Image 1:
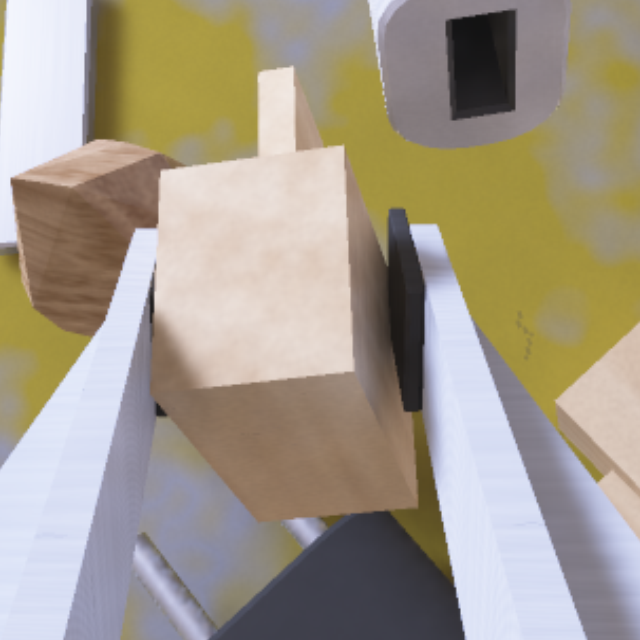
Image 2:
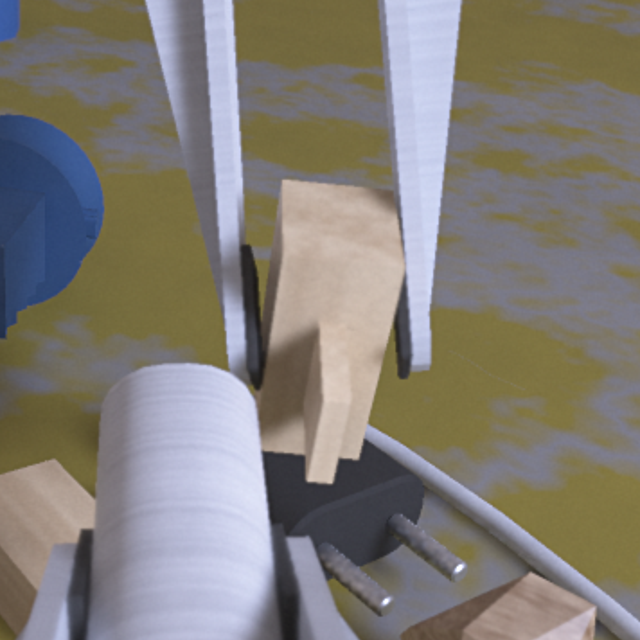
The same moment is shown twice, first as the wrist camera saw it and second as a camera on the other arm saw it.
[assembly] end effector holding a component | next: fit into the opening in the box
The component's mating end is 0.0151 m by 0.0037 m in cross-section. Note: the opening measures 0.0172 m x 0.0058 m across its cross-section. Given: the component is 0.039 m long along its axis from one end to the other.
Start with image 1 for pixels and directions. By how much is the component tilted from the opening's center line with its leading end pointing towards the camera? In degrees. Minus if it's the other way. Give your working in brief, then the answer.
Leading end at [292, 108]
30 mm back along its center line: [297, 368]
If it were straight, that would be at [322, 368]
The difference has a component of 3.0 px nearer to the camera
At about 4.29 px/mm, that's 3.0 / 4.29 = 0.7 mm
Its rear end leans asin(0.7 / 30) = 1° that way, so its leading end points further from the camera
So: -1
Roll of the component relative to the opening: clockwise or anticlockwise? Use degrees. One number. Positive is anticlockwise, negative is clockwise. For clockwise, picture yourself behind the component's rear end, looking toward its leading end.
+5
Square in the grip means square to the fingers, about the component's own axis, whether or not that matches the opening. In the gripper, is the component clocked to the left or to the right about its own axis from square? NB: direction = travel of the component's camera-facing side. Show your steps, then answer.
Across its leading end, its midline runs from [276, 110] to [308, 106]
Square in the fingers, that would run from [276, 108] to [309, 108]
So it's rolled about 13° to the left
So: Left
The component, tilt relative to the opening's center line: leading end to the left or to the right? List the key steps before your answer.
Leading end at [292, 108]
30 mm back along its center line: [297, 368]
If it were straight, that would be at [322, 368]
The difference has a component of 24.1 px to the left
At about 10.56 px/mm, that's 24.1 / 10.56 = 2.3 mm
Its rear end leans asin(2.3 / 30) = 4° that way, so its leading end points to the right
So: Right
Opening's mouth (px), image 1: [482, 68]
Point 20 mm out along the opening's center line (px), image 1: [516, 230]
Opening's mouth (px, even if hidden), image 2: [174, 459]
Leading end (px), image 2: [328, 443]
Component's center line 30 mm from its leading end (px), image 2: [320, 316]
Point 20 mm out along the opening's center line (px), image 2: [173, 371]
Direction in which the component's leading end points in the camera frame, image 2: [-0.04, 0.70, -0.72]
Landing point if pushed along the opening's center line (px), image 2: [329, 452]
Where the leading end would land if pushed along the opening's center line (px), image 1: [291, 94]
